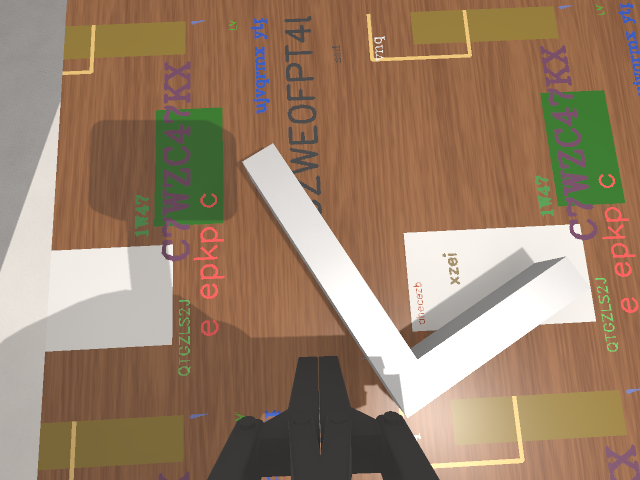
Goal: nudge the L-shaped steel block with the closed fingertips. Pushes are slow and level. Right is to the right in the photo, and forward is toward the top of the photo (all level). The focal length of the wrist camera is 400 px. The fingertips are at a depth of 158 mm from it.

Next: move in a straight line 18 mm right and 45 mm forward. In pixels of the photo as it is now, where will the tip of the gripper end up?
(361, 258)

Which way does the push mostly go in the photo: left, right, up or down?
up

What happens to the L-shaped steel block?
It slides, and turns clockwise by about 20° (seen from above).
